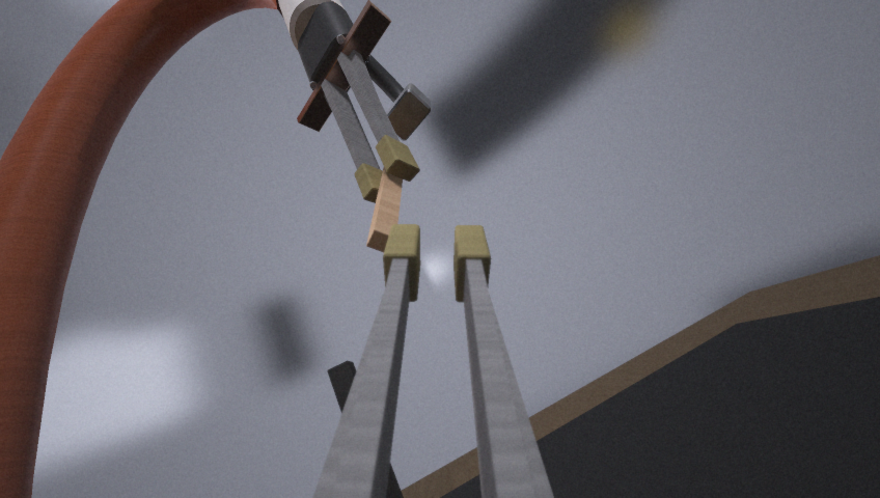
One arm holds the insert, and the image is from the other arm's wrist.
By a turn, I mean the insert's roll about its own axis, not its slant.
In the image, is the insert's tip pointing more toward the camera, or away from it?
toward

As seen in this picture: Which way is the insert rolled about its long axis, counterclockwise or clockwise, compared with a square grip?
counterclockwise

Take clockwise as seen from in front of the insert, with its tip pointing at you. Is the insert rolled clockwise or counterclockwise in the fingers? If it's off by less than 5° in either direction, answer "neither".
counterclockwise
